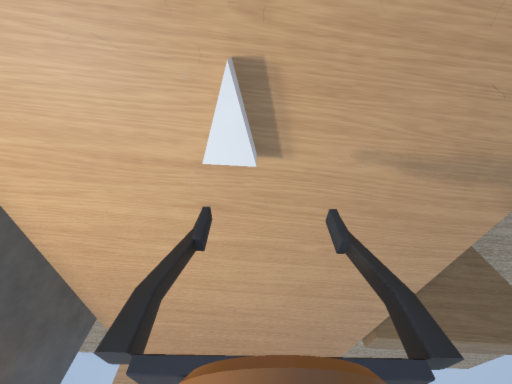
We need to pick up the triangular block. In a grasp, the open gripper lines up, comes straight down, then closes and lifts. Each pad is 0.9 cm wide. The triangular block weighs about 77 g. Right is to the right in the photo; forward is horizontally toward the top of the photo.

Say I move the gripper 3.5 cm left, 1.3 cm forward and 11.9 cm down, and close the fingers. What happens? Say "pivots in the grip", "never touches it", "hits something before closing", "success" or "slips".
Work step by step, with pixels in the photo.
Open fingertips: (197, 128) and (268, 129)
Their height above the table: 0.5 cm
Way in: clear.
The fingers overlap it by 2.5 cm from their tips.
Width at the pads: 4.2 cm
Once gripped, the pads press on it about 15° from head-on.
Weight: about 77 g
Center of mass: (230, 131), 0.2 cm horizontally from the middle of where it's gripped
The pads can hold that.
Answer: success

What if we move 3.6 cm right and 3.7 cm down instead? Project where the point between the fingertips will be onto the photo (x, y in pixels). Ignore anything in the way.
(312, 182)

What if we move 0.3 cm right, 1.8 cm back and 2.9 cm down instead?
(270, 205)
